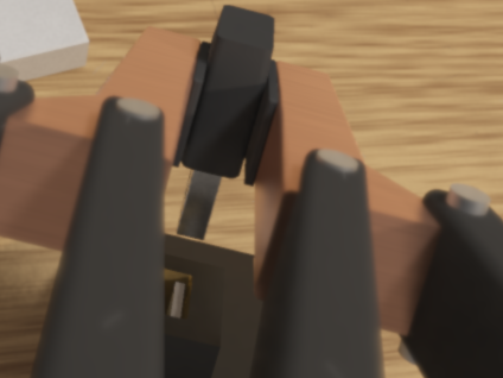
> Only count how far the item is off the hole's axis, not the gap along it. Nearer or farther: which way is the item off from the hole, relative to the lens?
Farther

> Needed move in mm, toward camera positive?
15.2 mm

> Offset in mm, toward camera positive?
-15.2 mm

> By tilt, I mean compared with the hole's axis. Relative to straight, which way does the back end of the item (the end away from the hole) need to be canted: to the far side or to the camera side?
Far side
